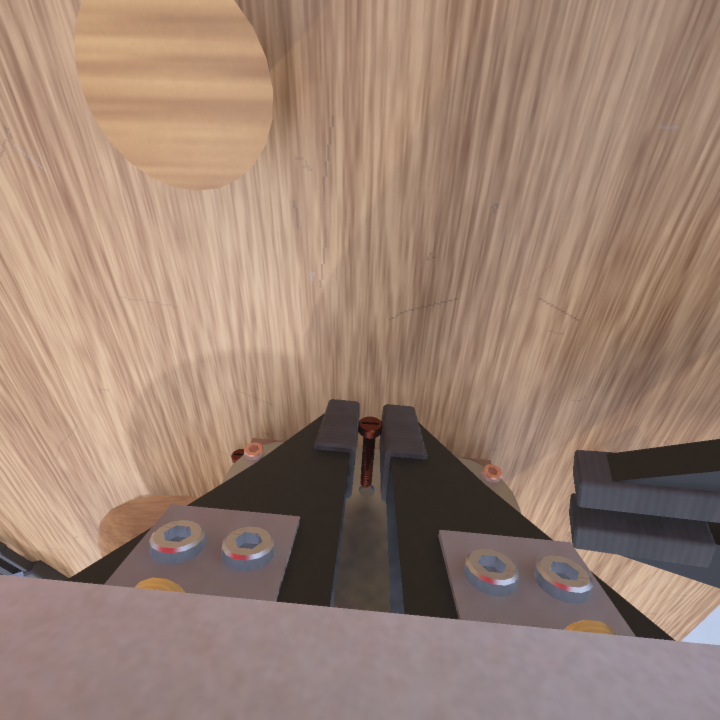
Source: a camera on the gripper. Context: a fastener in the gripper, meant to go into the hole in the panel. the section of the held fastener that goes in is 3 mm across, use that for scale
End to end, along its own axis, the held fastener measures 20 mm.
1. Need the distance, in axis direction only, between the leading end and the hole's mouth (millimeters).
3.9 mm
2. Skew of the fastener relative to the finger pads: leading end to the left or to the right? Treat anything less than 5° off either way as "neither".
neither
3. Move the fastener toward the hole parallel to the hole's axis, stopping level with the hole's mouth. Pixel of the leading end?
[364, 493]
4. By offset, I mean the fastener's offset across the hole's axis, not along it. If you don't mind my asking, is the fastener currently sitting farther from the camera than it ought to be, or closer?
closer
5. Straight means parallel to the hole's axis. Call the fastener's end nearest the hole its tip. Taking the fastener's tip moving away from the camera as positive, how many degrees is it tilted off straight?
-4°
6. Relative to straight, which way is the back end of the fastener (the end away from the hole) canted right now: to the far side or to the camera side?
Far side
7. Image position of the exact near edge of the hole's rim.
[366, 496]
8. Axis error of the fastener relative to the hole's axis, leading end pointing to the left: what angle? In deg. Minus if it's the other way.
-1
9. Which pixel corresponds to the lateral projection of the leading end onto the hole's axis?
[368, 480]
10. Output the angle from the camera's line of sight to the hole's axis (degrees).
38°
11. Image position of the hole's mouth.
[366, 489]
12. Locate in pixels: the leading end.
[365, 483]
